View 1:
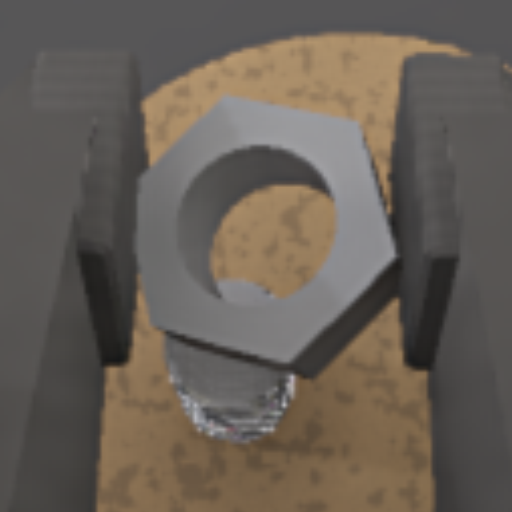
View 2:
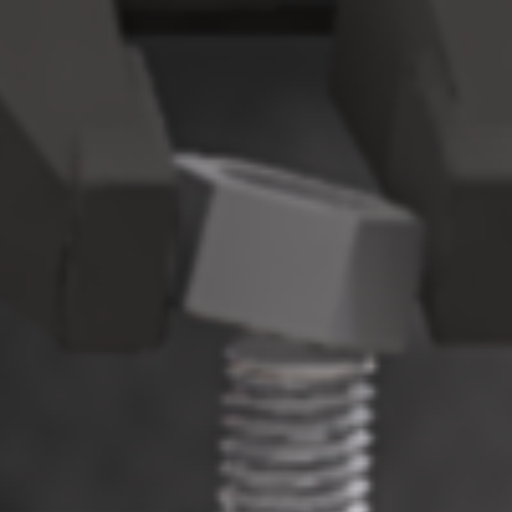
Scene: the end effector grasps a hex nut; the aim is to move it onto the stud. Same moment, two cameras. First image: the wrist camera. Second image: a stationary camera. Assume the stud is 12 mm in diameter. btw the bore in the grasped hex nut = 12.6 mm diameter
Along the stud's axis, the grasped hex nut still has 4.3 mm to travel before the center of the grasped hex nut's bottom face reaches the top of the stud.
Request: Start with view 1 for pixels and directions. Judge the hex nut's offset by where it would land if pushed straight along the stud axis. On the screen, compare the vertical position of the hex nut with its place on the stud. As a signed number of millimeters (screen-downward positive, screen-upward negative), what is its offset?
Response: -6.5 mm

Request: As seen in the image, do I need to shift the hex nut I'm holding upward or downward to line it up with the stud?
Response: downward

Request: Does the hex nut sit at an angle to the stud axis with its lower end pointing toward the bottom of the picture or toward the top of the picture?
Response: up
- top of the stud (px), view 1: (230, 342)
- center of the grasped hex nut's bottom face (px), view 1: (283, 255)
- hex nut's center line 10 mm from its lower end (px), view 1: (255, 224)
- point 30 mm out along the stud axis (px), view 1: (215, 231)
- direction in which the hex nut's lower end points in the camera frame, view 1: [0.23, 0.40, 0.89]
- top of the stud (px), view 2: (299, 350)
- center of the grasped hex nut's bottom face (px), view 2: (263, 317)
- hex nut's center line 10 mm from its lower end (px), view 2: (295, 191)
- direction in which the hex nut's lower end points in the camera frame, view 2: [-0.25, 0.97, 0.00]
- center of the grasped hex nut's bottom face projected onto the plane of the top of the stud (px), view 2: (260, 371)
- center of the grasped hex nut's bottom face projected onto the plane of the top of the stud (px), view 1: (282, 269)
